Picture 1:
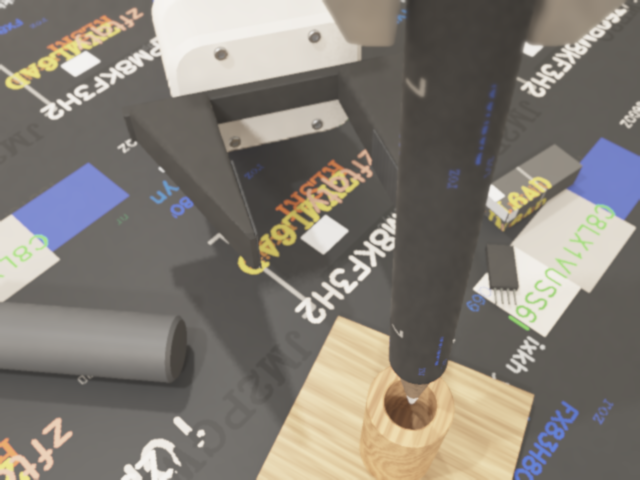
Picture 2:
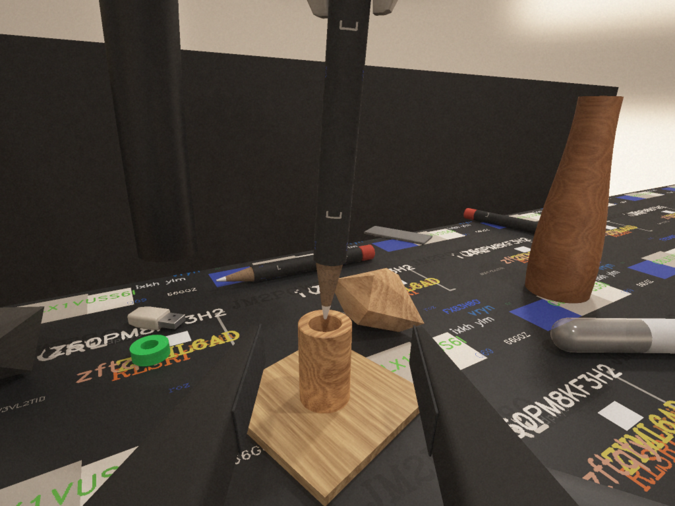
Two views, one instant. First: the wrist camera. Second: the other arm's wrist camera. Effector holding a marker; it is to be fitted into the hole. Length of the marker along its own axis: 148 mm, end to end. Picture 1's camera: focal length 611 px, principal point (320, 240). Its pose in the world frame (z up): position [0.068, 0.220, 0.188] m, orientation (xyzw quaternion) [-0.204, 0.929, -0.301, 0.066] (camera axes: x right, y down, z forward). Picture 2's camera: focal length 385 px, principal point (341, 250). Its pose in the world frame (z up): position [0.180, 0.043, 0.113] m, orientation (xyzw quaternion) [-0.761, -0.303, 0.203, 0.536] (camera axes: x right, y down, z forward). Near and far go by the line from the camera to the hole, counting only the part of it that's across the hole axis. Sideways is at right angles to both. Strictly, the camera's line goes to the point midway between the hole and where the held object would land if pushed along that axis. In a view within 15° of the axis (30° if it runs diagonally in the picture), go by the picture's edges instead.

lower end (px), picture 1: (411, 401)
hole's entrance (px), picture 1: (410, 402)
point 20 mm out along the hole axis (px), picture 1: (420, 373)
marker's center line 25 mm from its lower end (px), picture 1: (417, 363)
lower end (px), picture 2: (325, 318)
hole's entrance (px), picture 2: (325, 322)
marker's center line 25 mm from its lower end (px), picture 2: (329, 267)
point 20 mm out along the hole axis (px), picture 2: (325, 282)
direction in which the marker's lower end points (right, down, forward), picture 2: [-0.08, 0.93, 0.36]
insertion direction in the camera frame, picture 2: [-0.02, 0.94, 0.34]
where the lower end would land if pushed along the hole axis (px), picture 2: (325, 322)
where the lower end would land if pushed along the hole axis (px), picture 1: (410, 403)
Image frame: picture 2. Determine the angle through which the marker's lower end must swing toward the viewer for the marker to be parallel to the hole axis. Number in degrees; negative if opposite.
1.1
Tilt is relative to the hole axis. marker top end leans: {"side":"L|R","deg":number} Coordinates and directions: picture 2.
{"side":"R","deg":3.8}
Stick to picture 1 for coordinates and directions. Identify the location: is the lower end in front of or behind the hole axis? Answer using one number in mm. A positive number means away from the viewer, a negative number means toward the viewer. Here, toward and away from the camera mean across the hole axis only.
-0.2
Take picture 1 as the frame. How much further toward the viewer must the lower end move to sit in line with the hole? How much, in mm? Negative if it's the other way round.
-0.2
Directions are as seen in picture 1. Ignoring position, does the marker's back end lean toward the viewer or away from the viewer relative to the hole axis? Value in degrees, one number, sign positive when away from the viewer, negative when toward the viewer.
-1.7
